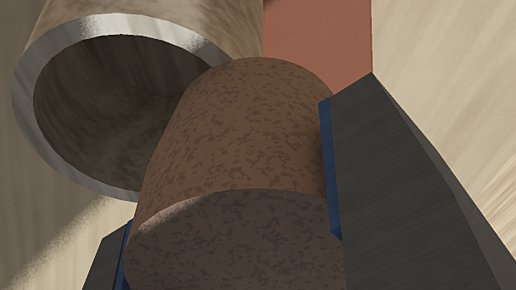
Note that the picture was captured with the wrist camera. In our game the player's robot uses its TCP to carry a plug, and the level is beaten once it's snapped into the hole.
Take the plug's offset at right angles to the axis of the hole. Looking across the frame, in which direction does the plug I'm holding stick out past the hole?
To the right.
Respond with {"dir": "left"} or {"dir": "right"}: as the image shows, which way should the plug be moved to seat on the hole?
{"dir": "left"}
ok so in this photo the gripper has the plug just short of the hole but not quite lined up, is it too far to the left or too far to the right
too far to the right
